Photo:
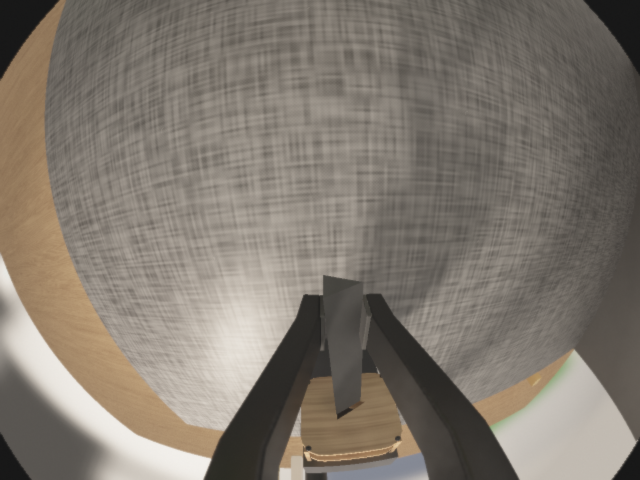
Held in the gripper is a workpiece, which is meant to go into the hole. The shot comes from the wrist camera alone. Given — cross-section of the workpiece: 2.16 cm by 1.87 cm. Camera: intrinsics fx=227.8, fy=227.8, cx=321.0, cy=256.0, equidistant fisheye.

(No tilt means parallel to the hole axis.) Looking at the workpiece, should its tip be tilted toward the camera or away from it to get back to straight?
away
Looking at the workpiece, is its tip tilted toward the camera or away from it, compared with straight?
toward
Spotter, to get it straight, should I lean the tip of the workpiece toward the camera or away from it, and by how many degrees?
Away from the camera, 2.9°
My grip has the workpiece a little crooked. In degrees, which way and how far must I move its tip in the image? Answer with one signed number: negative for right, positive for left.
3.7°
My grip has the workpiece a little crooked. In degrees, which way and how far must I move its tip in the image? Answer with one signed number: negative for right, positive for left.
3.7°
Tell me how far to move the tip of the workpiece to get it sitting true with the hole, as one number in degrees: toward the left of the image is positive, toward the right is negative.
3.7°
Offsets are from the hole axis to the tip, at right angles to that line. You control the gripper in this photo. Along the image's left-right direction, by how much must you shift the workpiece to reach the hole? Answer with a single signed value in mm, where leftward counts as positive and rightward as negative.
-1.5 mm
